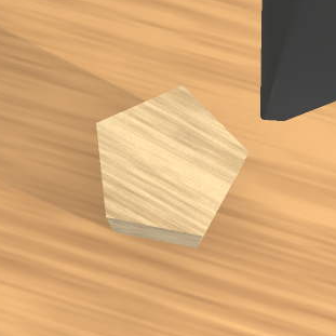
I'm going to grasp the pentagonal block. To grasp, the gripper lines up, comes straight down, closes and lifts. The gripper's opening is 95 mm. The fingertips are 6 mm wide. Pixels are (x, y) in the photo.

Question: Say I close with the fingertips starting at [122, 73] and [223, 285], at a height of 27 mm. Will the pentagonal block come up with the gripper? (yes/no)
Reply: yes
